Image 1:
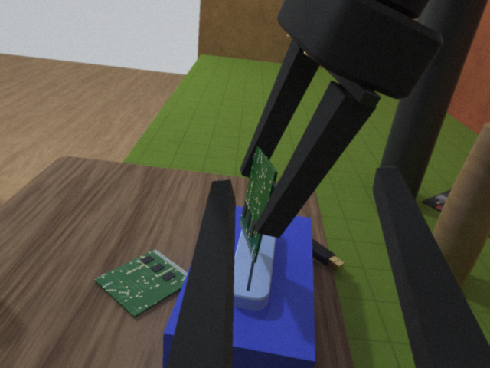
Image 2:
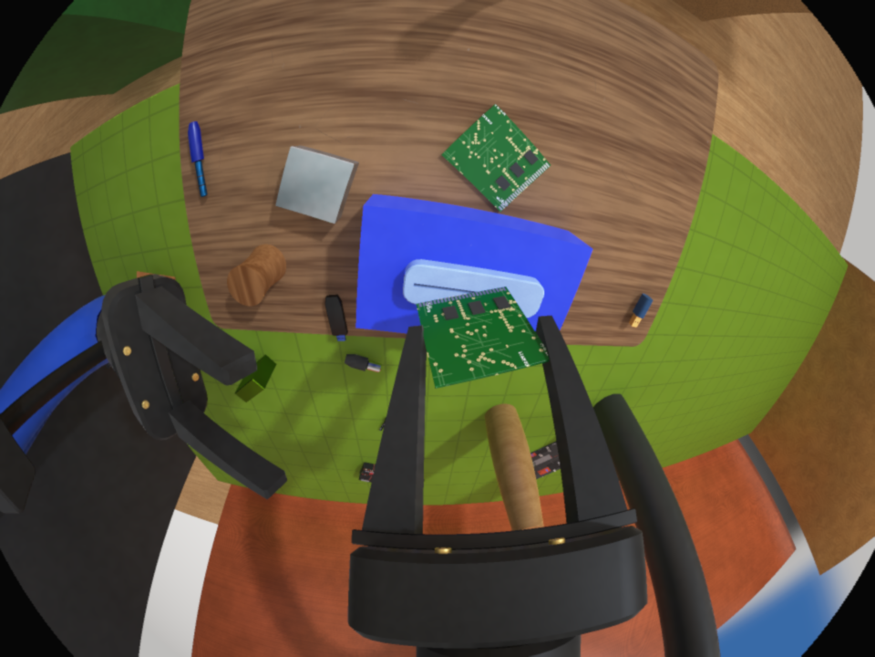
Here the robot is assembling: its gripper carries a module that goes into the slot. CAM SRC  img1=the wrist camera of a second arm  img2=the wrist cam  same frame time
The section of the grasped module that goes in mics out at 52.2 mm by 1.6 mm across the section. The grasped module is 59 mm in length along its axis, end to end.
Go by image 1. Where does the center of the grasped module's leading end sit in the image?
(247, 241)
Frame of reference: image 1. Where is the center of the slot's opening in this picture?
(252, 264)
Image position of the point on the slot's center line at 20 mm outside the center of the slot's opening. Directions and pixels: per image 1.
(256, 240)
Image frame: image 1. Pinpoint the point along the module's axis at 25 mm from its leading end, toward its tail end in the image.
(254, 207)
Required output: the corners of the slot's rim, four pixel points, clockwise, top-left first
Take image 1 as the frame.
(255, 242), (258, 242), (249, 290), (246, 290)
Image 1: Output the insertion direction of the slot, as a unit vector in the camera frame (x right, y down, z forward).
[-0.11, 0.88, 0.46]
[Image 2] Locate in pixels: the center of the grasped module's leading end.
(462, 295)
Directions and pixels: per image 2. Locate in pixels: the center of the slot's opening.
(455, 290)
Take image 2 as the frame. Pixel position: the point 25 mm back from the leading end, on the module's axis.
(474, 323)
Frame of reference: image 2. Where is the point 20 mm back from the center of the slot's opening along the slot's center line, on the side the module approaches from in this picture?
(459, 306)
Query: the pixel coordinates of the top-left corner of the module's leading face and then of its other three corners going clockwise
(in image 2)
(417, 303), (504, 286), (504, 288), (417, 305)
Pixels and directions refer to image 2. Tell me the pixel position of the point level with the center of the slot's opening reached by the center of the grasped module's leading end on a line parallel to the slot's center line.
(458, 281)
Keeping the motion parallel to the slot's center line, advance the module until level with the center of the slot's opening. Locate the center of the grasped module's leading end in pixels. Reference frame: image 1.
(244, 262)
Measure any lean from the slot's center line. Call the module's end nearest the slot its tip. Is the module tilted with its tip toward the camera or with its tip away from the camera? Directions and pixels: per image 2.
It's tilted 7° with its tip toward the camera.
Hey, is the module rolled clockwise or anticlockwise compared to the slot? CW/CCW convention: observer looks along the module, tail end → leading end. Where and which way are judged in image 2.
anticlockwise
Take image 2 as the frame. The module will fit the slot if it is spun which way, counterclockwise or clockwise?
clockwise
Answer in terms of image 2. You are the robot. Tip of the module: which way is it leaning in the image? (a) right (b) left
b
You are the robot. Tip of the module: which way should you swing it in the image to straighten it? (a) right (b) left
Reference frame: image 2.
a
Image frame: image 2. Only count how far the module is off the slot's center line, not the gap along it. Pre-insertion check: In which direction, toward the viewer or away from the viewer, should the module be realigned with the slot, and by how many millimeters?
Away from the viewer, 5.3 mm
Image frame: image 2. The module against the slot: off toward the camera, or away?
toward the camera
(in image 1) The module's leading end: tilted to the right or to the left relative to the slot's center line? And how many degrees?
4° left
